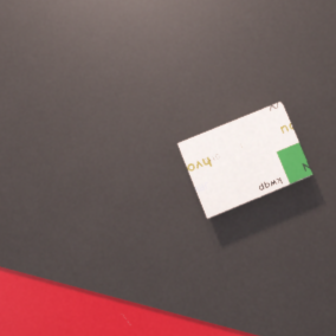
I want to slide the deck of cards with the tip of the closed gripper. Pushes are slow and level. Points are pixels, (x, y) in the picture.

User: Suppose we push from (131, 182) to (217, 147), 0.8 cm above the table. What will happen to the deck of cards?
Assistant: It slides, and turns clockwise by about 20° (seen from above).
